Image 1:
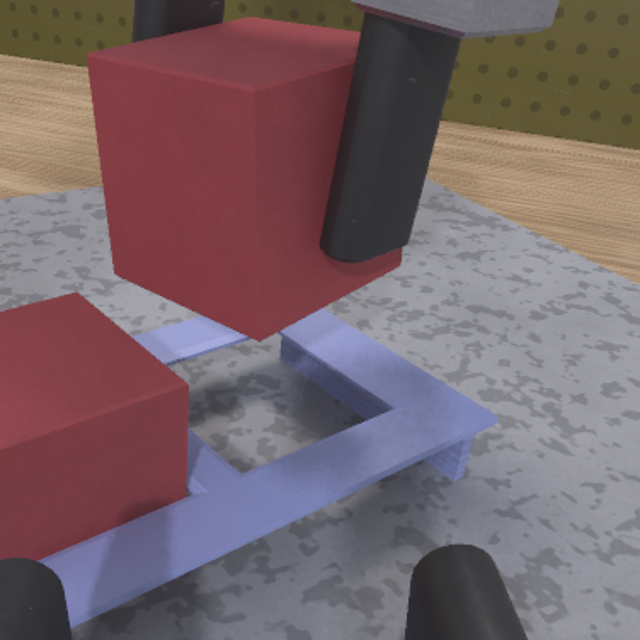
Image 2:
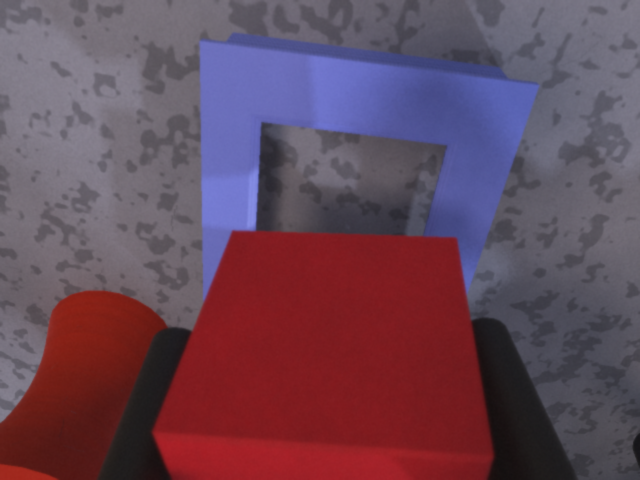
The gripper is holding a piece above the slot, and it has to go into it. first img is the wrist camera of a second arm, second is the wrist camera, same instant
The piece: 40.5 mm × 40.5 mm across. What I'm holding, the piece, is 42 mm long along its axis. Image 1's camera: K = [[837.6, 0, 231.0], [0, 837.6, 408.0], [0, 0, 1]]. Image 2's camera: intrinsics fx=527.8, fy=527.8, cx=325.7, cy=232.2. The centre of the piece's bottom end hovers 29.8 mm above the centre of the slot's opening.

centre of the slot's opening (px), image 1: (260, 387)
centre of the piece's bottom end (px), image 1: (256, 272)
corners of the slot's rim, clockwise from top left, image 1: (129, 371), (275, 324), (395, 404), (241, 470)
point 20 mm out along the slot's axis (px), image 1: (267, 308)
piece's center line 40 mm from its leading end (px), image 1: (252, 60)
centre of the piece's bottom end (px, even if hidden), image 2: (343, 311)
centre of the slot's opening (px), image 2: (342, 215)
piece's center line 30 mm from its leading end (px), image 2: (331, 446)
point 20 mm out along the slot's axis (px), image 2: (341, 264)
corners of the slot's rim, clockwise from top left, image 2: (260, 123), (448, 147), (409, 291), (252, 273)
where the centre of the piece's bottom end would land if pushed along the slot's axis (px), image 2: (344, 231)
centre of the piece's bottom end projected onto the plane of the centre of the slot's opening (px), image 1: (247, 396)
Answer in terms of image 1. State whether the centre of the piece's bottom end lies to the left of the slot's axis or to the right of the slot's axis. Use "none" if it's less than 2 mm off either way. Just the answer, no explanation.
left
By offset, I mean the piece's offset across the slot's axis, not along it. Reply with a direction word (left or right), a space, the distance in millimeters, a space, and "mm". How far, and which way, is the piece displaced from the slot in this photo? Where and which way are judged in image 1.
left 2.6 mm
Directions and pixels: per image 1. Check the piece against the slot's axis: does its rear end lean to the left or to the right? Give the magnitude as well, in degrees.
left, 5°
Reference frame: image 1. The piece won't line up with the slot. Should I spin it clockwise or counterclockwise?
Spin it 8° clockwise.
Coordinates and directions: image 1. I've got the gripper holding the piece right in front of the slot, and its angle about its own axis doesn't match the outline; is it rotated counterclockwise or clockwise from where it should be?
It's rotated 8° counterclockwise from where it should be.
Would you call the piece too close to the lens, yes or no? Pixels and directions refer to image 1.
Yes
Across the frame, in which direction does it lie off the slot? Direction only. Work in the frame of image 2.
right
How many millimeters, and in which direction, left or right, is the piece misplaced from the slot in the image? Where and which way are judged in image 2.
0.7 mm, right
